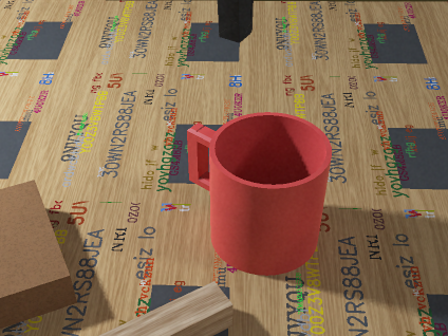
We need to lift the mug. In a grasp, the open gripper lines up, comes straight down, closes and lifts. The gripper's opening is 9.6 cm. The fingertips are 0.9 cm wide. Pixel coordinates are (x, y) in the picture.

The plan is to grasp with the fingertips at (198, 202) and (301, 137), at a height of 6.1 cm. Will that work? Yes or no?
Yes
